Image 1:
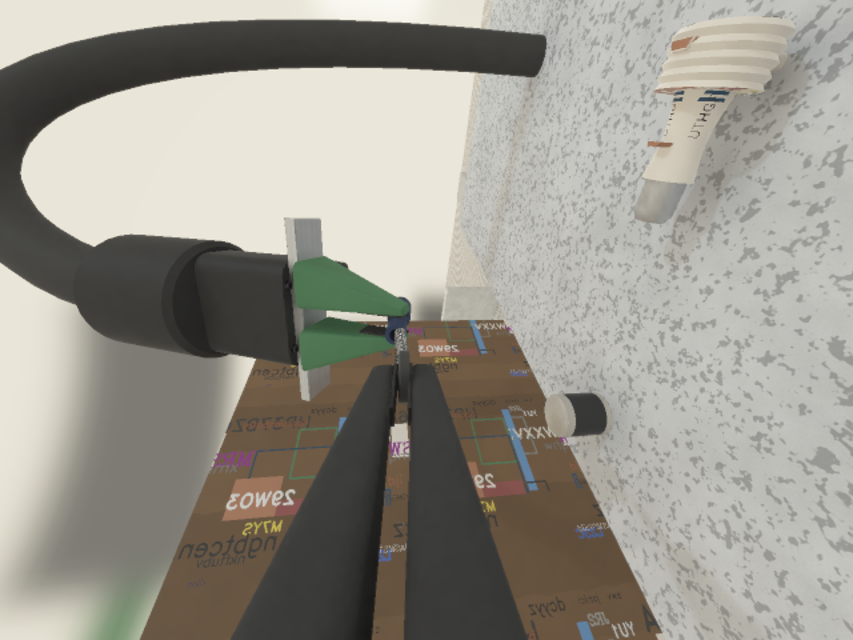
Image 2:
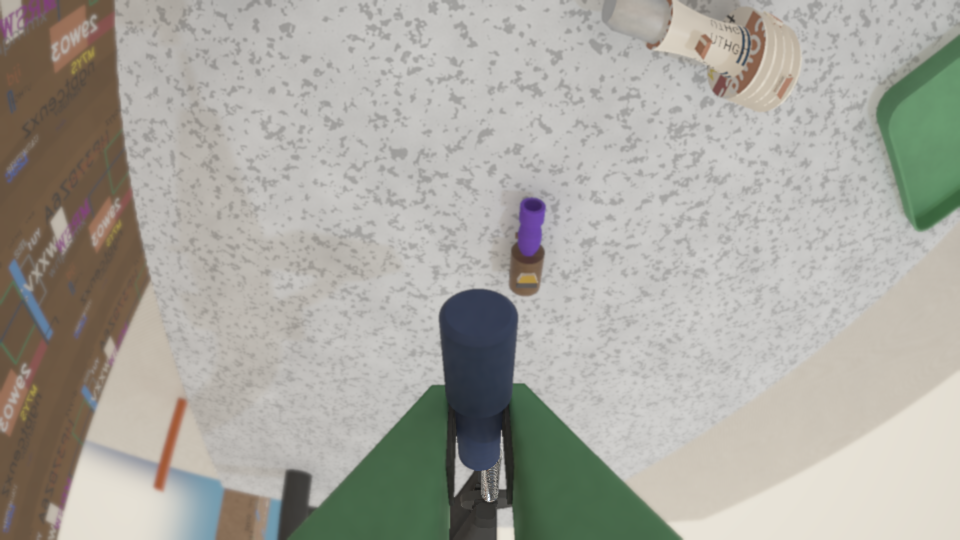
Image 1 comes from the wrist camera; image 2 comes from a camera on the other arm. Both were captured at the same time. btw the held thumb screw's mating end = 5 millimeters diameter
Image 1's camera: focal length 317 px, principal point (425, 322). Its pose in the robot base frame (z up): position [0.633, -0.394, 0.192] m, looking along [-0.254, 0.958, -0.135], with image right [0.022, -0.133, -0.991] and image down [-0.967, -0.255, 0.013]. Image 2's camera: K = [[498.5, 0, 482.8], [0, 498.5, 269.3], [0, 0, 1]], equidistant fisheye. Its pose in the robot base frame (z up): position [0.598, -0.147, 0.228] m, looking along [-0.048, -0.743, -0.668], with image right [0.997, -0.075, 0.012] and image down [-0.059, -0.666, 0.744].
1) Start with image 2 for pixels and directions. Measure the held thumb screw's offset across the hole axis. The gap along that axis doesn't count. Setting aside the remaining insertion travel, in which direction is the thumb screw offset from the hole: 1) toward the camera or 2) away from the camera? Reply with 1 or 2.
2
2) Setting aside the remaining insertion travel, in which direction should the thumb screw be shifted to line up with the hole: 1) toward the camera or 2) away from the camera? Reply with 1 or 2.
1
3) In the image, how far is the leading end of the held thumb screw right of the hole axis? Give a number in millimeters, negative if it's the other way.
+3.1
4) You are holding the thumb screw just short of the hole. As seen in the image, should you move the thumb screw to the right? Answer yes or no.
No
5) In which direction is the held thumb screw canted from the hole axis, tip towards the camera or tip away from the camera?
towards
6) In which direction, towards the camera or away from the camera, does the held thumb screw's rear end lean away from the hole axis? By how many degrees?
away, 5 degrees
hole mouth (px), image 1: (395, 335)
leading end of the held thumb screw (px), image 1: (400, 332)
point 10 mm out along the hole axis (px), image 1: (393, 344)
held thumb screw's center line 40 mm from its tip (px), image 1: (403, 377)
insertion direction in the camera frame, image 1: [-0.02, -0.33, 0.94]
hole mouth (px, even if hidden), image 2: (479, 452)
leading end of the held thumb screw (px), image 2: (492, 452)
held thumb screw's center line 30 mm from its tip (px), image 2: (490, 490)
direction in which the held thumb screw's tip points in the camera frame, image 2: [0.01, -0.69, -0.72]
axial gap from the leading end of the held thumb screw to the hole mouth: 4.4 mm
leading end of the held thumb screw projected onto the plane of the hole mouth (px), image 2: (492, 443)
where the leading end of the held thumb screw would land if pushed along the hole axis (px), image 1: (400, 329)
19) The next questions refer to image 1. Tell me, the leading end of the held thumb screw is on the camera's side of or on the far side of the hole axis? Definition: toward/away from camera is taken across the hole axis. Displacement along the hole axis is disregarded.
camera's side
